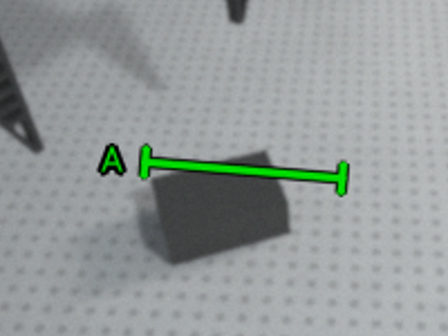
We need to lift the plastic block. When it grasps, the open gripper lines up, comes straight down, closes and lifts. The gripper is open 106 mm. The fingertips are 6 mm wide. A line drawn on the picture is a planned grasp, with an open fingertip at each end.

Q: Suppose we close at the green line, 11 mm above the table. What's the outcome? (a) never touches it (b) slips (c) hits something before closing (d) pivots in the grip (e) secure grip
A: b
